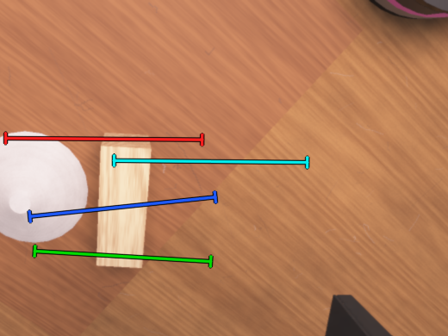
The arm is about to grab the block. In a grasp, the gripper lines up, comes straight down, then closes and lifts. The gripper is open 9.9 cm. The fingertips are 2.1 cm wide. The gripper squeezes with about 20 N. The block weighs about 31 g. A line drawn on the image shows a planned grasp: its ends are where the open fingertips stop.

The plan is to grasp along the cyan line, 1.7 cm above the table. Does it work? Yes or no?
No
